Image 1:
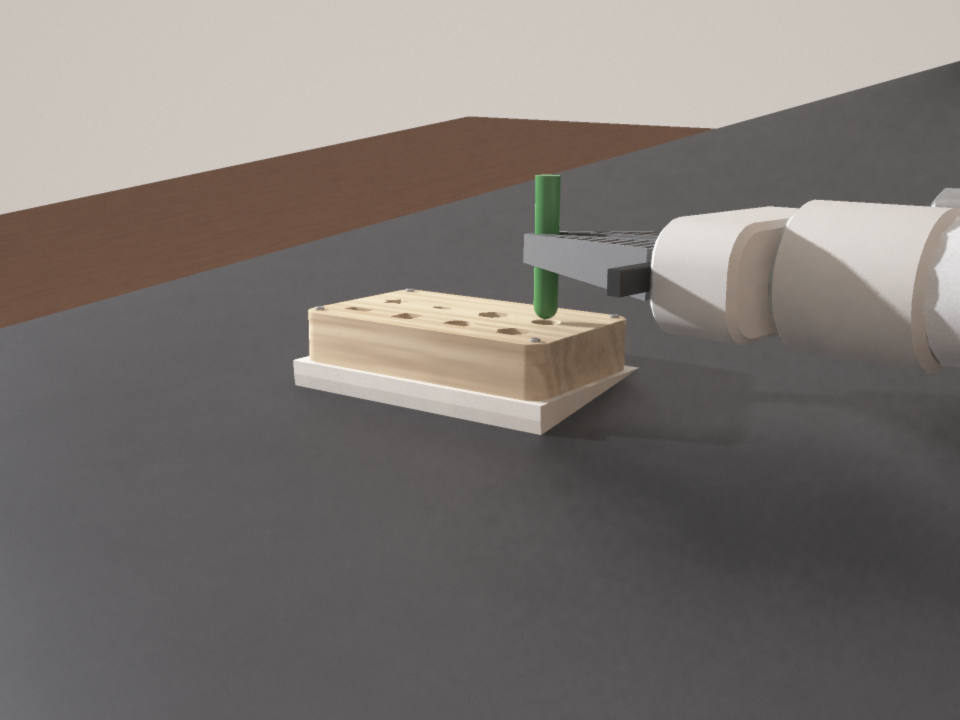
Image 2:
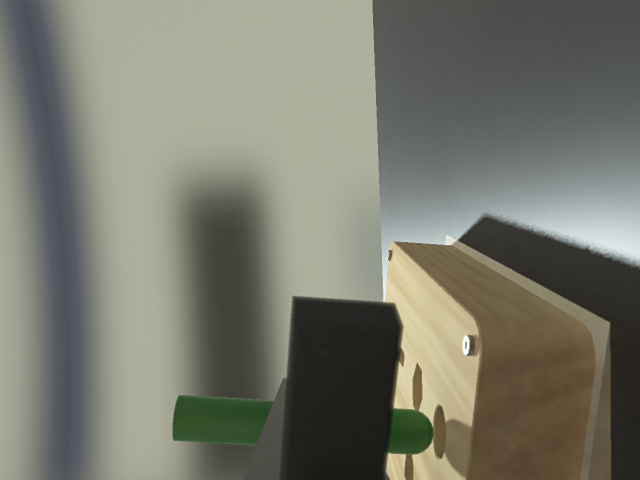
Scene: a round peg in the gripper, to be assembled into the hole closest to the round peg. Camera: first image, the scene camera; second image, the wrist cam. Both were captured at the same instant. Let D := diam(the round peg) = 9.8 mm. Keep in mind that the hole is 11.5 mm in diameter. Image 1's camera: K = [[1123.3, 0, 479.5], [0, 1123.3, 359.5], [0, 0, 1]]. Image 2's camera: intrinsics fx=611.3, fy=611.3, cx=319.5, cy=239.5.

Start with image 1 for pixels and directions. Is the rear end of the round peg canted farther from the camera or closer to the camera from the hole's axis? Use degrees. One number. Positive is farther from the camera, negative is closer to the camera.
0

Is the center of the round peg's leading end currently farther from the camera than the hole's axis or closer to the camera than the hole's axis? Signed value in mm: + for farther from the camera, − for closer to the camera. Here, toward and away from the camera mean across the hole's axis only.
-0.3
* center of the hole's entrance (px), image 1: (546, 322)
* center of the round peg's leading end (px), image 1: (545, 318)
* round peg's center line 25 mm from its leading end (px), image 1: (546, 257)
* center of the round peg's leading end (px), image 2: (432, 433)
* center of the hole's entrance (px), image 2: (439, 431)
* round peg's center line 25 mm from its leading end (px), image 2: (322, 426)
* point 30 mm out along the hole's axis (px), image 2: (305, 424)
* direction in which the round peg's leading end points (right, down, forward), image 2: [1.00, 0.07, 0.03]
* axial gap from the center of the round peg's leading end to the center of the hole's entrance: 1.4 mm
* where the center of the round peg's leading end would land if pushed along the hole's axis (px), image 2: (438, 433)
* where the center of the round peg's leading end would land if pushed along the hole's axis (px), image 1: (545, 322)

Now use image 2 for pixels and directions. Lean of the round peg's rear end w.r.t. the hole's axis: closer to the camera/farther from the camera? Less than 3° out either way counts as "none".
none
